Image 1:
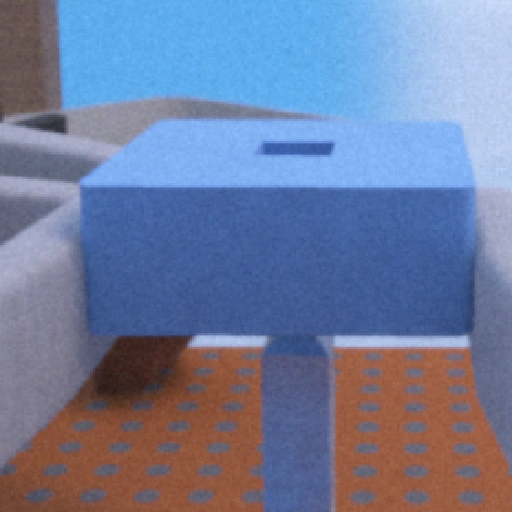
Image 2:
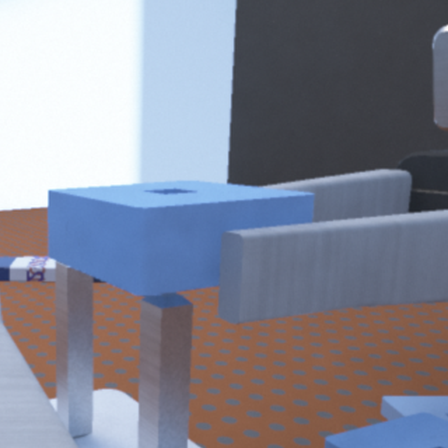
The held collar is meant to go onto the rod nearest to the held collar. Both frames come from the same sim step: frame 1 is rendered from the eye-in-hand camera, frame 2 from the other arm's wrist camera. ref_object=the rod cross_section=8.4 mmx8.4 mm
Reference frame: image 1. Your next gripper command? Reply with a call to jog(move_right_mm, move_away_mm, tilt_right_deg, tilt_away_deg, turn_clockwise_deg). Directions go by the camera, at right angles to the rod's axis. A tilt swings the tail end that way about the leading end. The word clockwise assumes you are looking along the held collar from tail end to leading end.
jog(0.0, 0.2, 0, 0, 0)
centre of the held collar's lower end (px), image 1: [297, 277]
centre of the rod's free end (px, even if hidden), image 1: [298, 328]
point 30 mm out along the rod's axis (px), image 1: [294, 91]
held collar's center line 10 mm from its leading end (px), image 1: [296, 199]
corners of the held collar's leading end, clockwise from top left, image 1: [165, 232], [458, 234], [474, 338], [82, 336]
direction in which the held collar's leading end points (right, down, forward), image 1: [0.00, 0.98, 0.20]
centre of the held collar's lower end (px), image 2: [168, 264]
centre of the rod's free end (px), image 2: [166, 293]
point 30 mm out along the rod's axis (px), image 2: [170, 159]
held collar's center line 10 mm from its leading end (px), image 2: [169, 220]
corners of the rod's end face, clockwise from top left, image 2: [152, 292], [169, 290], [181, 294], [164, 297]
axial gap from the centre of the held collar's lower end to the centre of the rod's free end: 7 mm
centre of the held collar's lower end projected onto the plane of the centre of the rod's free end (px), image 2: [167, 293]
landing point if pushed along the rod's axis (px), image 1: [298, 329]

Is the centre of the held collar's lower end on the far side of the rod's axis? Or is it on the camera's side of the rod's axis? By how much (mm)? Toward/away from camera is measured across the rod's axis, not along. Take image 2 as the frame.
0 mm
